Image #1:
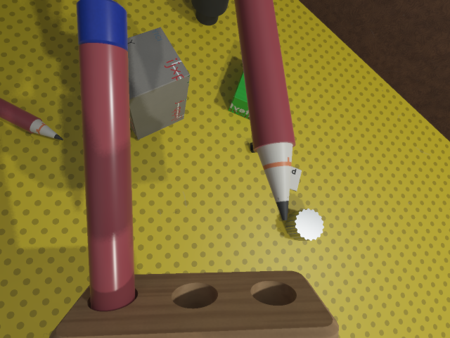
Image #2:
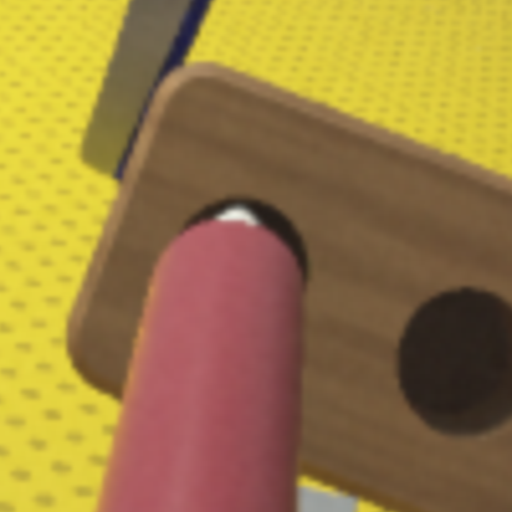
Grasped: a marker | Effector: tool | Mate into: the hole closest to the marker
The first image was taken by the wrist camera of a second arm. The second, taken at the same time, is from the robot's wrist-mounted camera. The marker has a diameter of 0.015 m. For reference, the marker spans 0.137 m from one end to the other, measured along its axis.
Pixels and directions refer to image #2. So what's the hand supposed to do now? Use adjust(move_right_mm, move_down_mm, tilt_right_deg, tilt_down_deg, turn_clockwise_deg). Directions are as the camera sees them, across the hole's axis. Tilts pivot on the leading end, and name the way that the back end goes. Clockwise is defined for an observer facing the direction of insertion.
adjust(-0.8, 6.7, 1, -18, 0)

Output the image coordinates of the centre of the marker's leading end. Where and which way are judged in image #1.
(284, 220)

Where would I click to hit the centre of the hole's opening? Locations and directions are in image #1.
(273, 292)

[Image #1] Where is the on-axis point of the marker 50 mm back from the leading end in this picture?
(265, 85)

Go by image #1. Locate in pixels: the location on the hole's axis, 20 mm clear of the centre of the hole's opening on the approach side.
(274, 241)

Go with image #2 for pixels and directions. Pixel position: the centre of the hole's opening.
(238, 271)

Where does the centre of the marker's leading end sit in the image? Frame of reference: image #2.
(239, 211)

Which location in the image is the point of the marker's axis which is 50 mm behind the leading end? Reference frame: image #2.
(212, 402)

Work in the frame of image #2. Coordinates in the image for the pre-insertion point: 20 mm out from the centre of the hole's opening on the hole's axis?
(233, 275)

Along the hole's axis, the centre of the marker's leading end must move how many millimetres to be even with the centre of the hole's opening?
30 mm

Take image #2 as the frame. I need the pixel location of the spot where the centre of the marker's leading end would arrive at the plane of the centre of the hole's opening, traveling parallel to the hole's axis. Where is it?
(246, 212)

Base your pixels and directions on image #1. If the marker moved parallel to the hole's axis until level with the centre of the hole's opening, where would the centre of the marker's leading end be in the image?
(282, 302)

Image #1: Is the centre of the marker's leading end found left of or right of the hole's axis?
Right

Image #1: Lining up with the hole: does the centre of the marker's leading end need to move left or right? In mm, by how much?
Left, 3 mm
